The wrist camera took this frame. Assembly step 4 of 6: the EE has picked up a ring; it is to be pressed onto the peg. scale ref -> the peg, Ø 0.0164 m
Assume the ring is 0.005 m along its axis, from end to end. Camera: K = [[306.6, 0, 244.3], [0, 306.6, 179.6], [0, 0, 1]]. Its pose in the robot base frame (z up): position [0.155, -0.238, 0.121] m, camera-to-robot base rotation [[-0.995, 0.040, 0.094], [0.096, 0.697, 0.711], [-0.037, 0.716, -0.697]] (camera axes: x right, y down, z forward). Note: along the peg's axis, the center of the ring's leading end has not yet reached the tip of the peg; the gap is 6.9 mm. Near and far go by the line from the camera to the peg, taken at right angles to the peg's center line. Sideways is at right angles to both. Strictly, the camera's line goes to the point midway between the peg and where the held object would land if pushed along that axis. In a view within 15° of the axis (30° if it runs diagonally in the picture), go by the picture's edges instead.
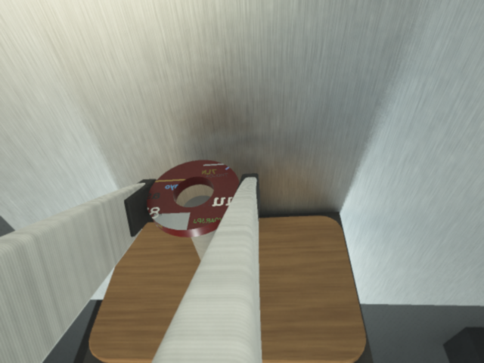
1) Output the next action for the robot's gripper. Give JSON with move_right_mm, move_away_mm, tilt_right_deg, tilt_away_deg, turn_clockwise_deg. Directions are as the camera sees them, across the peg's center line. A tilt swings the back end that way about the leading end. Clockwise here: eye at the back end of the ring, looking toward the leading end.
{"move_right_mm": 0.1, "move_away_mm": 0.0, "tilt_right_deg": 0, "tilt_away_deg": 0, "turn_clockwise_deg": 0}
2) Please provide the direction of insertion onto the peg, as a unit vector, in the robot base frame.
[-0.02, 1.00, 0.00]
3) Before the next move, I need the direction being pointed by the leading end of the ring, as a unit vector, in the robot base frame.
[-0.02, 1.00, 0.00]
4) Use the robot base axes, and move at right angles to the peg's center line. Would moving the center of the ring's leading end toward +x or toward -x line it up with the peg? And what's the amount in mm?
0.1 mm -x
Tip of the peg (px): [199, 209]
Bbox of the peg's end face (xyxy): [181, 195, 218, 224]
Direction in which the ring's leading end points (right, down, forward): [0.11, 0.70, 0.71]
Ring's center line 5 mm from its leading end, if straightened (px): [193, 191]
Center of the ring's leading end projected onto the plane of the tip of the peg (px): [199, 209]
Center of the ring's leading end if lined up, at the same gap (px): [196, 199]
